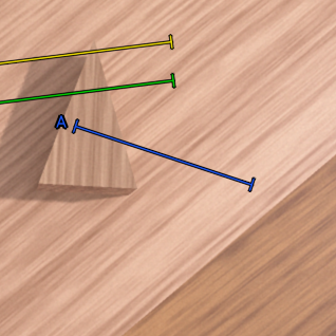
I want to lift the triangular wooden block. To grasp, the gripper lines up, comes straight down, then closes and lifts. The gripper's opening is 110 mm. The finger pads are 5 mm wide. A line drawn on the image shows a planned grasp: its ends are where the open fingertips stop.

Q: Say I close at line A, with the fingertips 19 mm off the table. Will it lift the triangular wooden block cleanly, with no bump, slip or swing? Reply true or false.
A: false
